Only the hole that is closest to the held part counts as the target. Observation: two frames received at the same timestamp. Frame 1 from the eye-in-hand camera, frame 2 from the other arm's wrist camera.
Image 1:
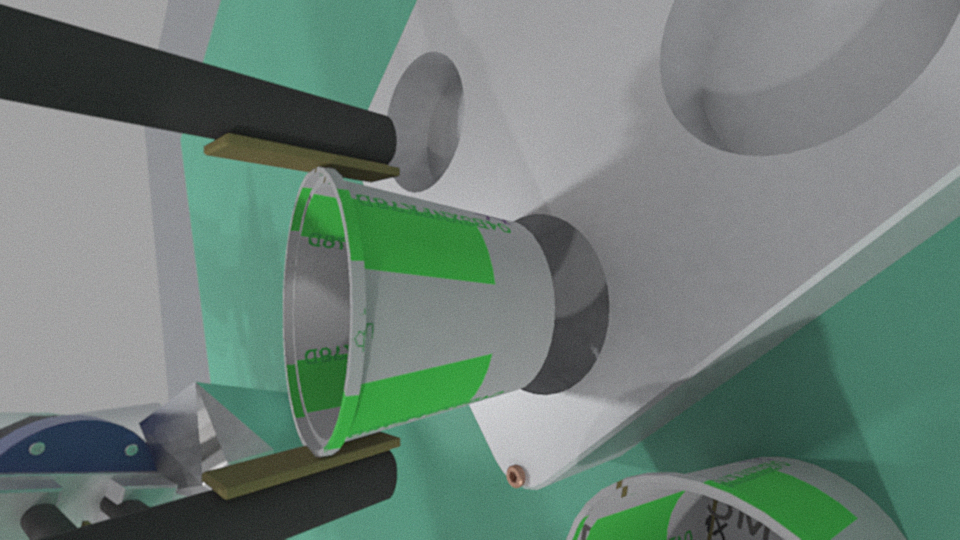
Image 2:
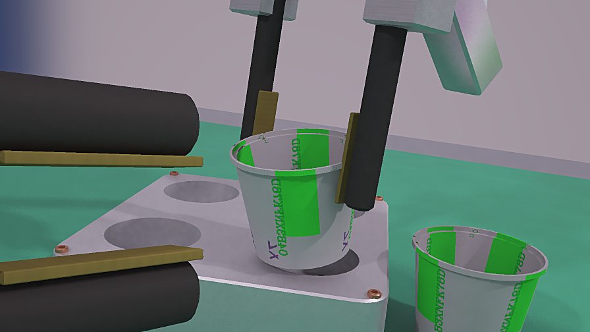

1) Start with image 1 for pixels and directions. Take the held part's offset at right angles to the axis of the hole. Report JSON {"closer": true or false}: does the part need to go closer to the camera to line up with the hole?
{"closer": true}
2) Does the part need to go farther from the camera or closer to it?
Closer to the camera, by 5 mm.
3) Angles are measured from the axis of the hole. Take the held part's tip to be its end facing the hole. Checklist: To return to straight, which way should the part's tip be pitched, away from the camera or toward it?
The tip should be pitched 9.9° away from the camera.
